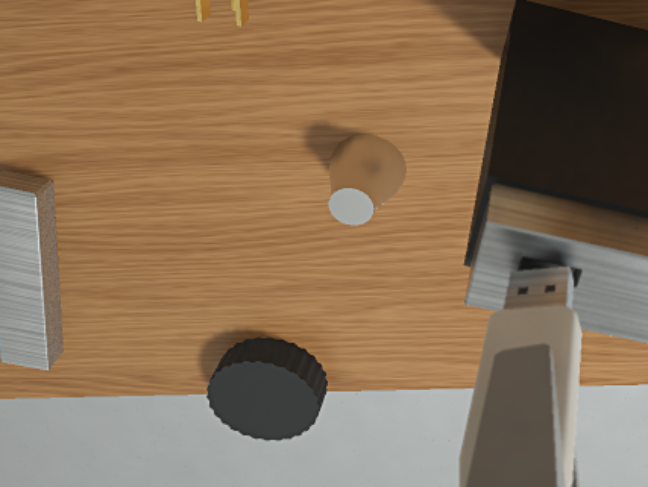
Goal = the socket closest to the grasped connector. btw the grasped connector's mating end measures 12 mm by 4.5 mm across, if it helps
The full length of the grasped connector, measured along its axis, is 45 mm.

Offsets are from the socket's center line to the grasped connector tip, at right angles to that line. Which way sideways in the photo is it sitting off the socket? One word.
left
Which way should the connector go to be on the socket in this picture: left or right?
right
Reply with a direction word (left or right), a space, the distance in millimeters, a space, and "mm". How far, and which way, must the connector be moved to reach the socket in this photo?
right 1.5 mm
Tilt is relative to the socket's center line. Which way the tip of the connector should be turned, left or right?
It should be turned to the left.
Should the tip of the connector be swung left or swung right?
It should be swung left.
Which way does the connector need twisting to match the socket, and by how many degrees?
Clockwise, 26.1°
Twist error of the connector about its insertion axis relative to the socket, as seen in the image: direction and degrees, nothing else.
counterclockwise 26.1°
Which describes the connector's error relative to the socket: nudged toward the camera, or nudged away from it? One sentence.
It's nudged toward the camera.
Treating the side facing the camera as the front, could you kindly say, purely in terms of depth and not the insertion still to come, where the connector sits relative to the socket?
In front of it
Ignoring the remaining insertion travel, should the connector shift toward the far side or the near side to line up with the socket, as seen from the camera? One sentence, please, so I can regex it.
It should shift toward the far side.
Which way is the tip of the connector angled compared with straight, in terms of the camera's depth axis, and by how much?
Toward the camera, 2.6°
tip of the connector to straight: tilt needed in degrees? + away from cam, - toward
+2.6°
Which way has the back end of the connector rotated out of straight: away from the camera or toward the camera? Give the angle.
Away from the camera, 2.6°
